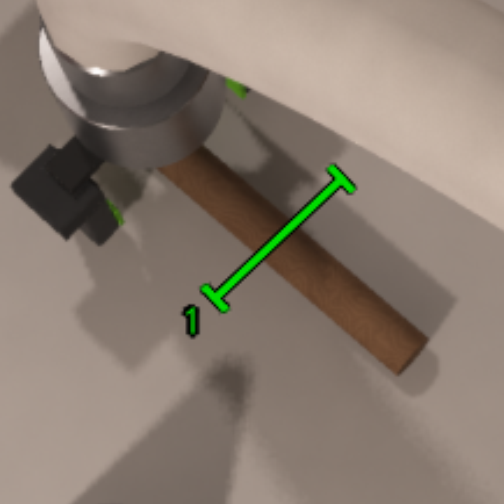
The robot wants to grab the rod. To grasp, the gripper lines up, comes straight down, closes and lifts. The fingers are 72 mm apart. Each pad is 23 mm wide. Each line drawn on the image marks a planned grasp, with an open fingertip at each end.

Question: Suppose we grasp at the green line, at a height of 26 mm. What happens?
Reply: The fingers miss it, and close on air.
